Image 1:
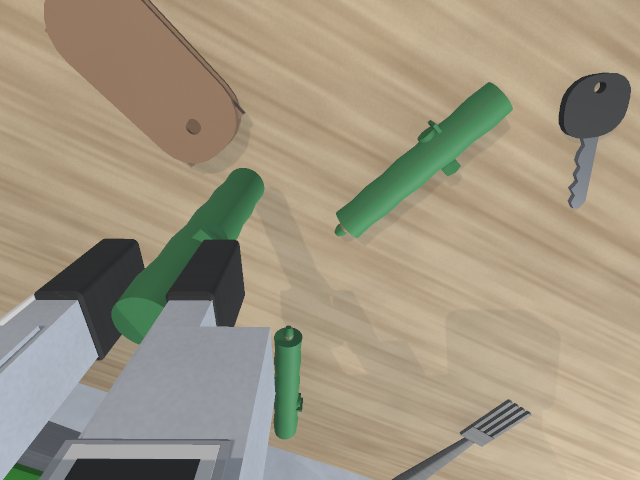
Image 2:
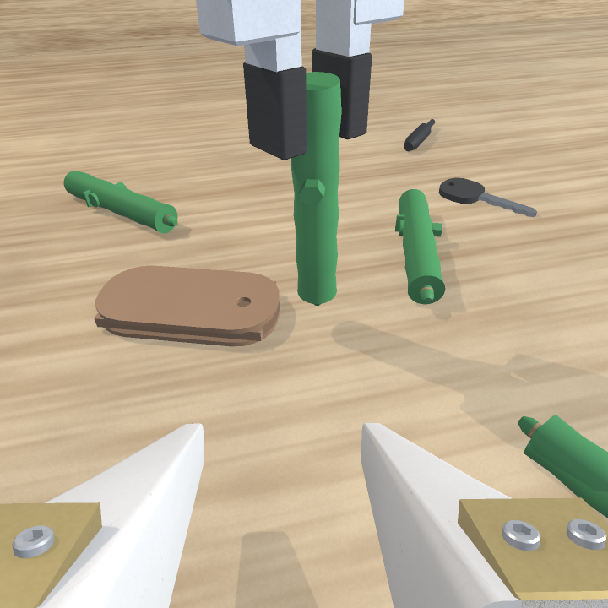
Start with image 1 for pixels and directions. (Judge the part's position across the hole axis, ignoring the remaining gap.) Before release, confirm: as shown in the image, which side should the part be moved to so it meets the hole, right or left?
Left
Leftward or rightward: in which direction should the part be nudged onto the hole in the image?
Leftward
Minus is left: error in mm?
19.4 mm
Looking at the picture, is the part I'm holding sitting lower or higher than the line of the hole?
lower
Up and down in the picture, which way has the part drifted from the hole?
Down
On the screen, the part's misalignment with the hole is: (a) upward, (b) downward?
(b) downward
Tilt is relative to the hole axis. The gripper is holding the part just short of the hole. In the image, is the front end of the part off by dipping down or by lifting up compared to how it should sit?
up
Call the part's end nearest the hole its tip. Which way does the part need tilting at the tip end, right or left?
Left
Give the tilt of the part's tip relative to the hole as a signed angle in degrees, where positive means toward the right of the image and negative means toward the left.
+3°
